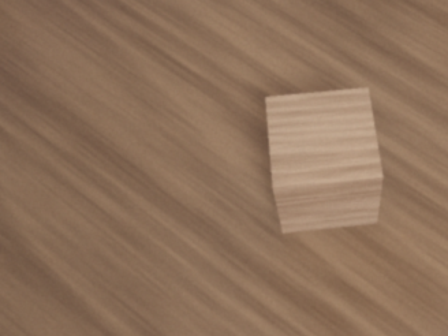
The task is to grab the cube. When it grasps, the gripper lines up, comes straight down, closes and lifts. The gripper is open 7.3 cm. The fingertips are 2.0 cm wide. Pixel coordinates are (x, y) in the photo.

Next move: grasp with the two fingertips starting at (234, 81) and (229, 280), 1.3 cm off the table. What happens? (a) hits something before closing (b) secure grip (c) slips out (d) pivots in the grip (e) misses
e
